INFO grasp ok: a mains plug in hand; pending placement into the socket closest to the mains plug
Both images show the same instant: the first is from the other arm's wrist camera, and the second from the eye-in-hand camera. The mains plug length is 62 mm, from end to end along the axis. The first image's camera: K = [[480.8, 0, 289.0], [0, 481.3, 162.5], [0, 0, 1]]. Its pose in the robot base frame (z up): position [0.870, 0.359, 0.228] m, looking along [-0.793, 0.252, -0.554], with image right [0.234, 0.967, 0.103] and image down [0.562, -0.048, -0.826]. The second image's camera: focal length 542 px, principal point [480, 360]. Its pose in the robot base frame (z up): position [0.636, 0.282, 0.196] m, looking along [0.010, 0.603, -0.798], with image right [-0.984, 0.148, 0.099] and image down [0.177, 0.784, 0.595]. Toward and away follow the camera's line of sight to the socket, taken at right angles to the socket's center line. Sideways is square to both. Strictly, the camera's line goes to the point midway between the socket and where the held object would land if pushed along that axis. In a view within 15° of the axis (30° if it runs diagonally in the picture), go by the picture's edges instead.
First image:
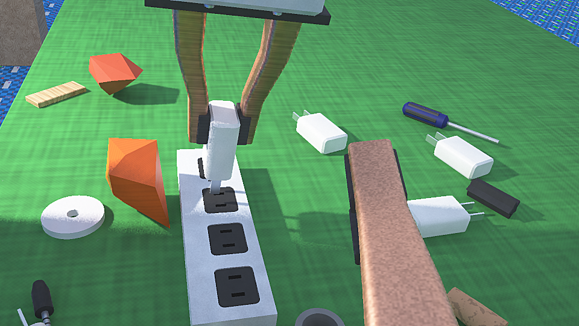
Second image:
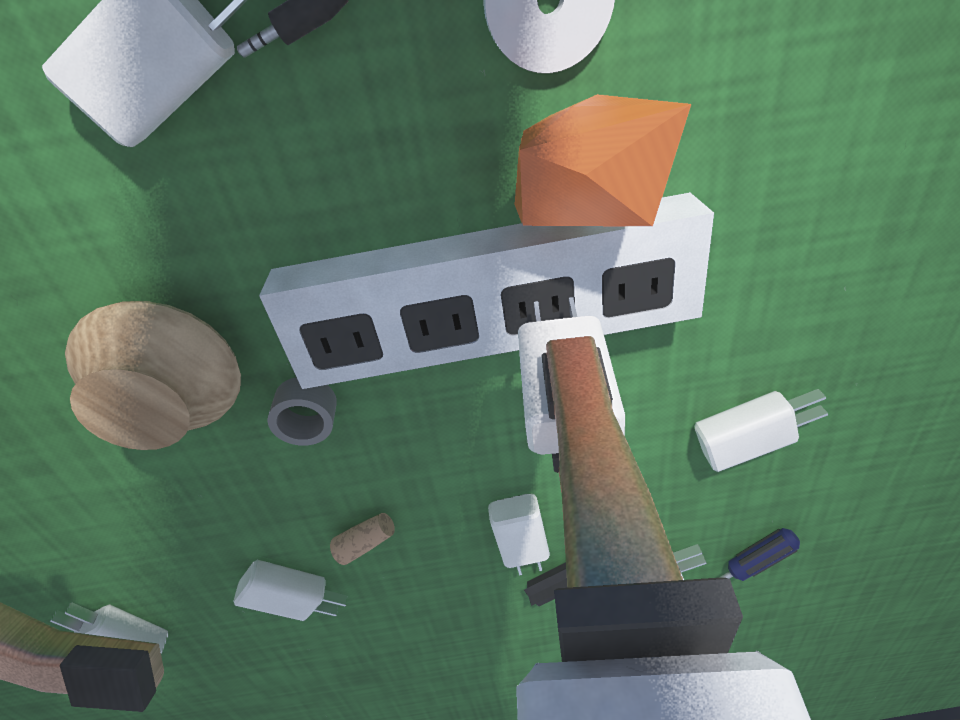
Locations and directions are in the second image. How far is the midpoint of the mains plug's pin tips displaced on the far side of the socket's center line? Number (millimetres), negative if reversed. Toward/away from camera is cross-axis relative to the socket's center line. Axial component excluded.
-2.9
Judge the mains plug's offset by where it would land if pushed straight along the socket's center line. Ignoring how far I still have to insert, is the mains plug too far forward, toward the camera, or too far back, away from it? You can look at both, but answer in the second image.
It's too far forward.
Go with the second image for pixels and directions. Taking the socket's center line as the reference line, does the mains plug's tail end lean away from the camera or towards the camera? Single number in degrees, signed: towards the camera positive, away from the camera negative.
-3
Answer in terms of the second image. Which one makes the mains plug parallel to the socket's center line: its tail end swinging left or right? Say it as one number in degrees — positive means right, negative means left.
+7
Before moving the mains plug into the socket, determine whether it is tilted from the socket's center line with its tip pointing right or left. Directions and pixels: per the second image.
right
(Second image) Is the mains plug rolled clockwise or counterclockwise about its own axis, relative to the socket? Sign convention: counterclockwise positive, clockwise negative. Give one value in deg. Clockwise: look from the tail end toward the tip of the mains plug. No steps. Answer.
0
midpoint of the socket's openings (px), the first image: [219, 199]
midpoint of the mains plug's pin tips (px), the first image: [213, 187]
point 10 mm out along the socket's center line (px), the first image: [220, 187]
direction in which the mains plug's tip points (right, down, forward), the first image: [-0.20, 0.76, 0.62]
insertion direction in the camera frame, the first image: [-0.10, 0.83, 0.55]
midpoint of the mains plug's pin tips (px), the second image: [553, 305]
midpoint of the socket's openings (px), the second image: [539, 307]
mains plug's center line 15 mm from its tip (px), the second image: [558, 331]
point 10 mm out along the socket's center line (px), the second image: [544, 321]
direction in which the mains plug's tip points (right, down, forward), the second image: [0.00, -0.67, 0.74]
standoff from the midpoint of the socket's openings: 7.4 mm
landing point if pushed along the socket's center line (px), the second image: [549, 295]
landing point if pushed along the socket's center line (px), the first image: [213, 195]
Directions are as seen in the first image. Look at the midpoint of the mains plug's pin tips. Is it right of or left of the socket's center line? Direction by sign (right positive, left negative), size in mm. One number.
-4.6
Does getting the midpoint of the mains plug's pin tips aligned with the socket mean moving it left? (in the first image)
no
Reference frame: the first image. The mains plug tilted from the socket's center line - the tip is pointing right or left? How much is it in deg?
left, 5 deg
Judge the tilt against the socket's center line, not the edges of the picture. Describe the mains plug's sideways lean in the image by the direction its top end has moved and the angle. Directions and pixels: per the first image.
Right, 5°
